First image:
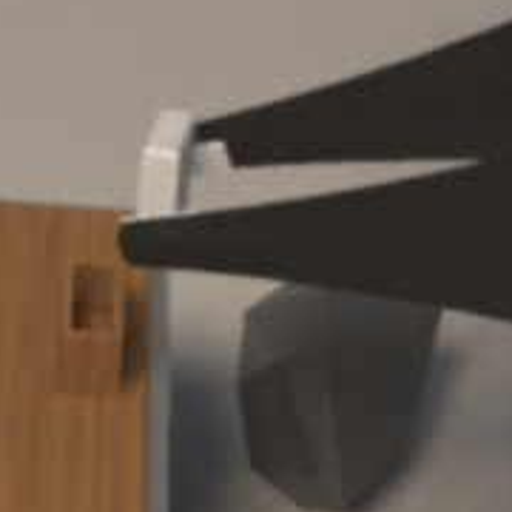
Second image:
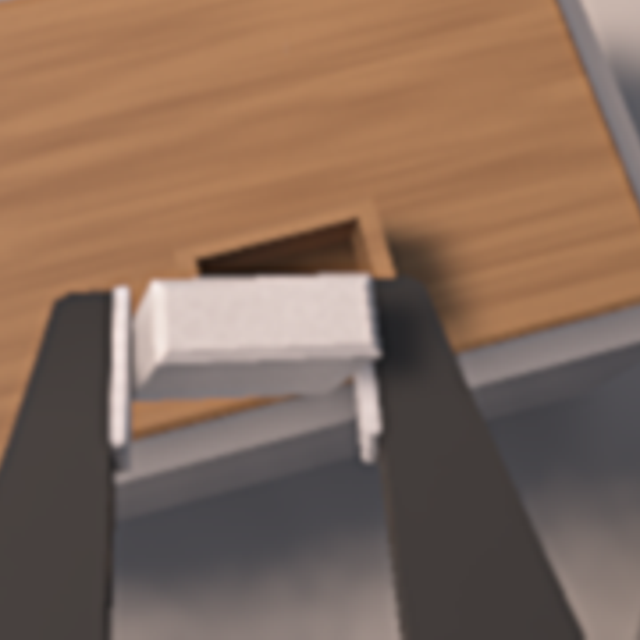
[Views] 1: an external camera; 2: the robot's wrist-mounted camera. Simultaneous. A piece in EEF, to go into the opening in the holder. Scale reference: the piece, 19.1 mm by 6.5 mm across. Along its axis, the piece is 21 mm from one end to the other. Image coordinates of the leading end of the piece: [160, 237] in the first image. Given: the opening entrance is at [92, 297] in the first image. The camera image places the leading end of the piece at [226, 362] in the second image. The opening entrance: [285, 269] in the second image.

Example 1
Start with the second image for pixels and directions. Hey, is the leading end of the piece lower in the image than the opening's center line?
Yes

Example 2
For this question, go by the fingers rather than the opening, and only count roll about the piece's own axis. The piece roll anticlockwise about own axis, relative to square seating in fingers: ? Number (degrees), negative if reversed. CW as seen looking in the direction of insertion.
1

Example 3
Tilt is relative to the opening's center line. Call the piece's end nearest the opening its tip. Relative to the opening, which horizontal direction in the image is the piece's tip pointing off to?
Left

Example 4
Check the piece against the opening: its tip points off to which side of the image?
Left

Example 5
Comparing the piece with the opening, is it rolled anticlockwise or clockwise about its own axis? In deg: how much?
10 degrees clockwise

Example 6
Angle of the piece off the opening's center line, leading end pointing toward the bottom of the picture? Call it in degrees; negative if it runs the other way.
2

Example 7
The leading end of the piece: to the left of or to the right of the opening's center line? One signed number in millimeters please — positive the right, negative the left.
-7

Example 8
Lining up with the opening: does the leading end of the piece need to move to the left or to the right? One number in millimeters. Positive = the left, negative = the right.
-7
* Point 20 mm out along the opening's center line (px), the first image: [99, 212]
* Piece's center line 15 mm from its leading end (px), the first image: [167, 162]
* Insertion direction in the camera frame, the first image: [0.04, 0.83, 0.55]
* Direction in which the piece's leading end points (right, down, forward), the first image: [0.00, 0.92, 0.39]
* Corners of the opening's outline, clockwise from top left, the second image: [194, 258], [358, 216], [377, 281], [209, 324]
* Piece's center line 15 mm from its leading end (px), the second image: [254, 331]
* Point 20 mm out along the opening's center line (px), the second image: [289, 231]
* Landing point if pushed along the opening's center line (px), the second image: [229, 390]
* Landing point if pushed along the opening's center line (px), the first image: [150, 334]

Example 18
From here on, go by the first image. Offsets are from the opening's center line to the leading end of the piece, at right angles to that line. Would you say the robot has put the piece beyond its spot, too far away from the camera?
No

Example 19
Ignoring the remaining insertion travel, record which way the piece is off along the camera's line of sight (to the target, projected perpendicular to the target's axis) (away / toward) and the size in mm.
Toward, 9 mm
